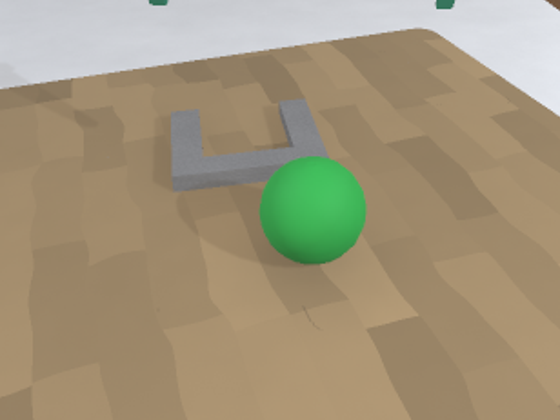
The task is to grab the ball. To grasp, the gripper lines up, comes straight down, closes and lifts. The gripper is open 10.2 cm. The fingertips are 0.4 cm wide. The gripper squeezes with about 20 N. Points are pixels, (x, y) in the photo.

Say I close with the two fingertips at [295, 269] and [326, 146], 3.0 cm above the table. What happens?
It's held firmly, and lifts cleanly.
